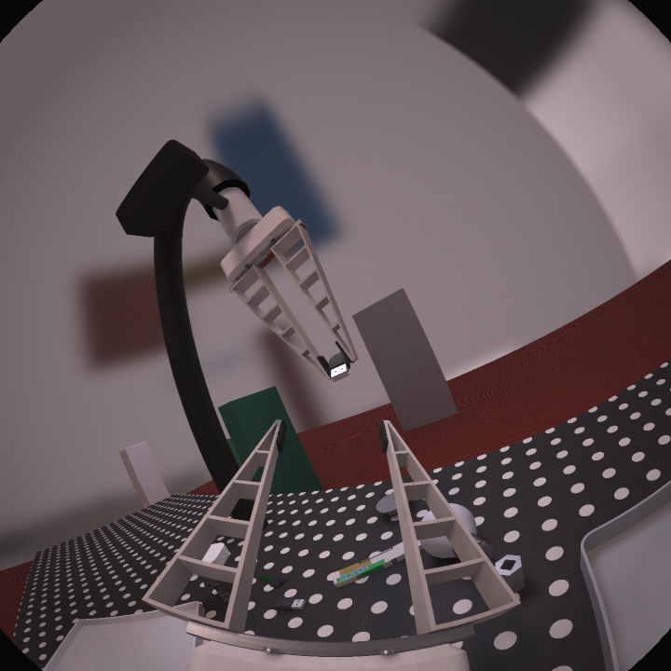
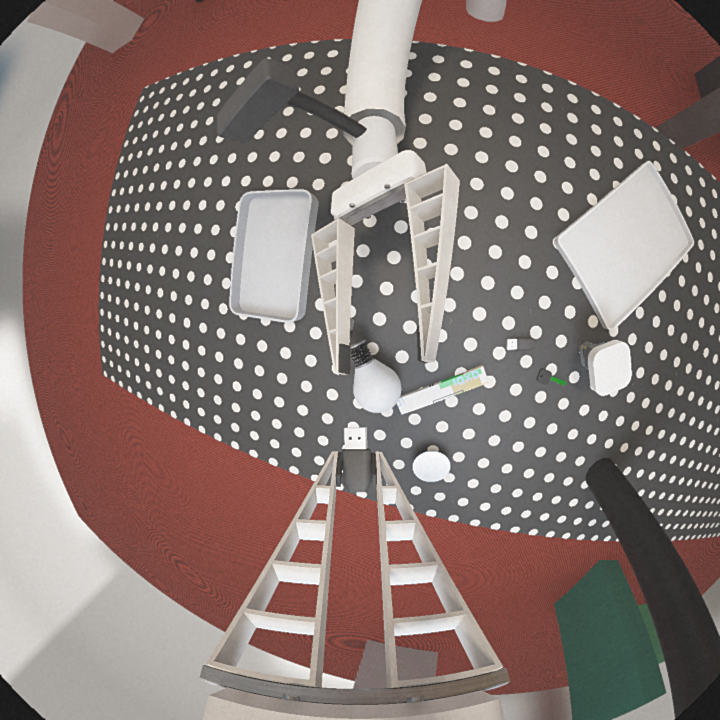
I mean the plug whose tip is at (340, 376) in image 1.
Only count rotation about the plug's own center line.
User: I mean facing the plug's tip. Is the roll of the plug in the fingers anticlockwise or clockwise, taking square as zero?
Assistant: Clockwise

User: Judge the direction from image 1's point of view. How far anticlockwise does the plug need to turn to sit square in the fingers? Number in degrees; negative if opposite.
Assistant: 15
